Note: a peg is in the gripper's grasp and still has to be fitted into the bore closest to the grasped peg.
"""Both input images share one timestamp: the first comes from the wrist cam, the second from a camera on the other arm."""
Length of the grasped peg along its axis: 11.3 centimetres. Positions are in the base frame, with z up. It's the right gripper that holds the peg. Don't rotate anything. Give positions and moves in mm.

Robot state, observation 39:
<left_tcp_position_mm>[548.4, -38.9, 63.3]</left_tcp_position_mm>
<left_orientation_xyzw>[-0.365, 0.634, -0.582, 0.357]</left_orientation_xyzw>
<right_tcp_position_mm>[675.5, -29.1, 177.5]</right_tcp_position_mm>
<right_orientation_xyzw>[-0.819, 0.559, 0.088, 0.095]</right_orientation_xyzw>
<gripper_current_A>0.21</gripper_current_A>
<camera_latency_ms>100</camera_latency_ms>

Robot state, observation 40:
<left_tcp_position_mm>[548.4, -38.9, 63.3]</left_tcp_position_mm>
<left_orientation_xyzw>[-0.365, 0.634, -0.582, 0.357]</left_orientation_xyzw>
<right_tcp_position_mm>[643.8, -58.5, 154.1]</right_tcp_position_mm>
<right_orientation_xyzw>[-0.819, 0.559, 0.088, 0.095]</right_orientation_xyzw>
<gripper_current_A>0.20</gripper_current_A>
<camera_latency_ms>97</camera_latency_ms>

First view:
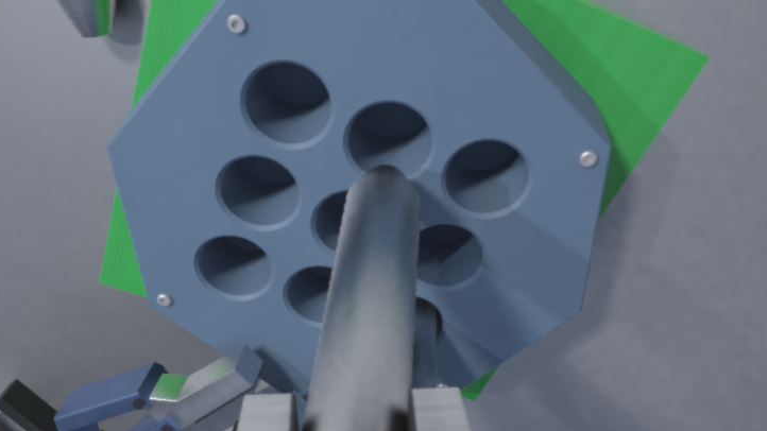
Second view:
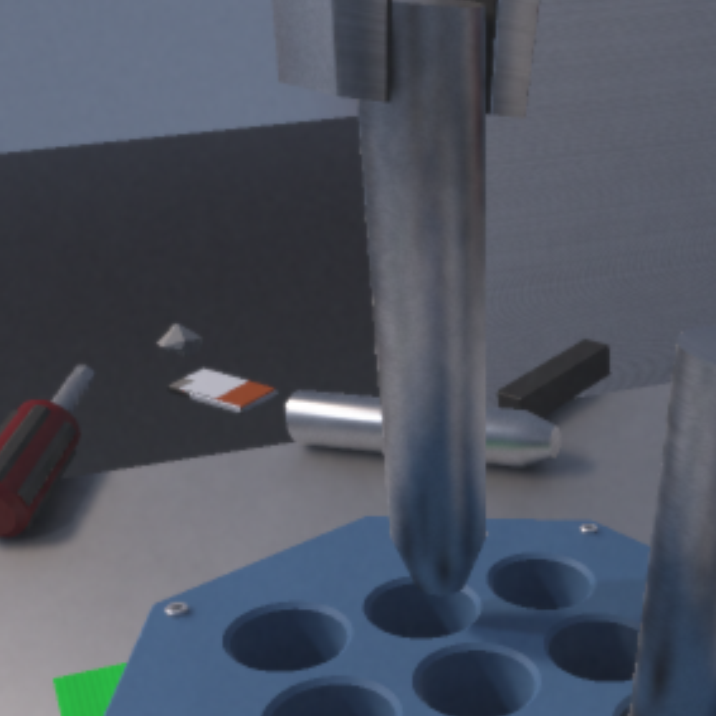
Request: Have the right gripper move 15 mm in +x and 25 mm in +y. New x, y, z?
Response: [658.8, -33.5, 154.1]

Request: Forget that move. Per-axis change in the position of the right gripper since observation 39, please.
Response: [-31.7, -29.4, -23.4]
